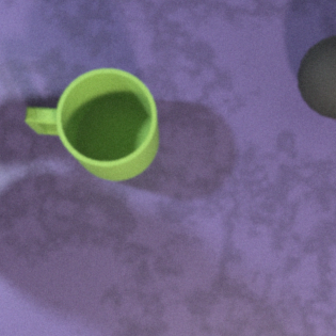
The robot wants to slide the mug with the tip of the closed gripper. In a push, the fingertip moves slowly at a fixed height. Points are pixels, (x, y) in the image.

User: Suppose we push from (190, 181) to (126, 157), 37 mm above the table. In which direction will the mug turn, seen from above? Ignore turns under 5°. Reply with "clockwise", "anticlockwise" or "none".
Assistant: clockwise
